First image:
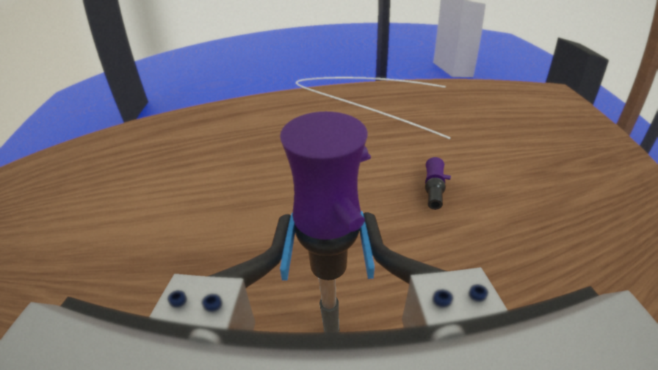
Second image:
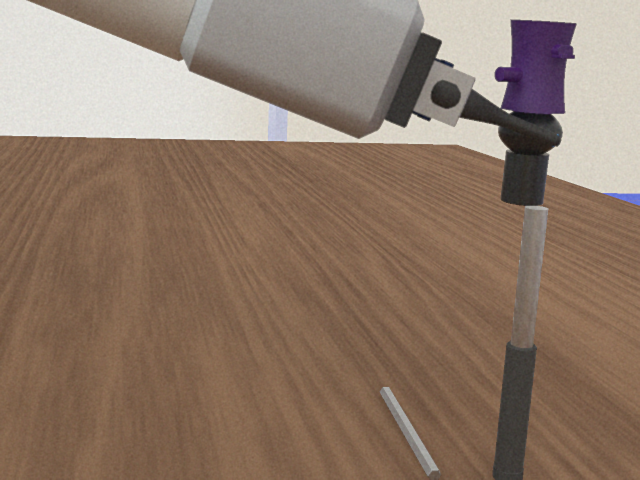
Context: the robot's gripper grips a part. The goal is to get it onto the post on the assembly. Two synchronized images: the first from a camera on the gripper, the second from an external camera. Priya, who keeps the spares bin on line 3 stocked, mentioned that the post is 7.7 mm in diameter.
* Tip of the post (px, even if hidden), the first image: [324, 255]
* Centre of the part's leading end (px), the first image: [328, 264]
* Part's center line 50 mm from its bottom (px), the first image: [324, 158]
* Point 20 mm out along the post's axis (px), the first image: [322, 223]
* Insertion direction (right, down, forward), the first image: [0.03, 0.73, 0.69]
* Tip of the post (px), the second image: [536, 207]
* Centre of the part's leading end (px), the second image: [521, 201]
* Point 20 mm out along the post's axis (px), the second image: [543, 148]
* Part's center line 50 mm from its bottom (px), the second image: [540, 47]
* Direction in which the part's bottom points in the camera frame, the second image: [-0.06, 0.97, 0.24]
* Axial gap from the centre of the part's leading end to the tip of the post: 2.1 mm
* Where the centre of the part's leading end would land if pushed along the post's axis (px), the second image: [520, 208]
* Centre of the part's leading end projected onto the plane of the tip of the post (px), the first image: [328, 267]
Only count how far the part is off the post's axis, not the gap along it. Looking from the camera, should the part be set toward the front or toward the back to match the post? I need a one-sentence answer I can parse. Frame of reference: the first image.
It should be set toward the back.
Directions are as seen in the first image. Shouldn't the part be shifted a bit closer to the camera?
No
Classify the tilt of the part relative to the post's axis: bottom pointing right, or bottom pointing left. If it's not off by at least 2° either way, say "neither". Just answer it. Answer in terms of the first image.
neither
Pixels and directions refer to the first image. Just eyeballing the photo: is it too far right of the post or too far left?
It's too far right.
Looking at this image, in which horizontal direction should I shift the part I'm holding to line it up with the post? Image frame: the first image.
To the left.
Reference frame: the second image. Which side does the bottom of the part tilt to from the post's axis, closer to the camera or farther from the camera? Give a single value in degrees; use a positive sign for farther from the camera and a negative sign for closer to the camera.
1
